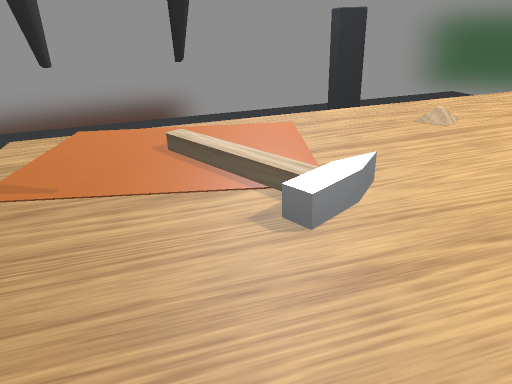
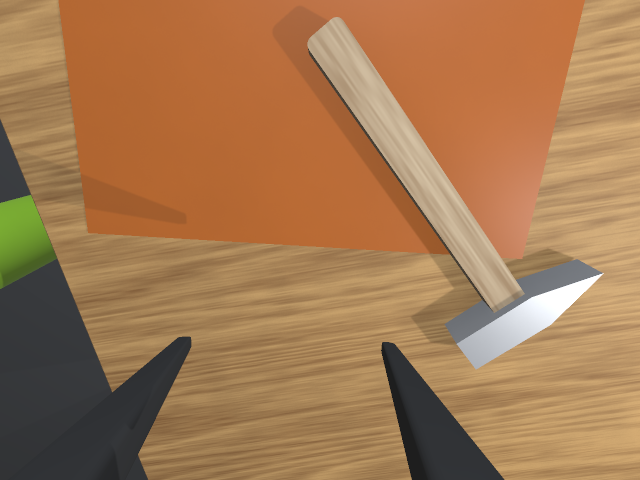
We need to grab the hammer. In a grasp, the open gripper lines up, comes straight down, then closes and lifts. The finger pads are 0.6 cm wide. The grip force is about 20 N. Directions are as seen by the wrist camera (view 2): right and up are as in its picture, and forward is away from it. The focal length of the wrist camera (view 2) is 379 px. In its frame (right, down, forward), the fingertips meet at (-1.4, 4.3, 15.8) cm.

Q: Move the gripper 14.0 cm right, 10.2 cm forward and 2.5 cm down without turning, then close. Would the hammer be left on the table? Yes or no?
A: Yes

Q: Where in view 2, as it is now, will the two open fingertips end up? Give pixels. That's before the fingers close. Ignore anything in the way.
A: (446, 338) and (560, 342)

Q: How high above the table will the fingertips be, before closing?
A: 0.7 cm
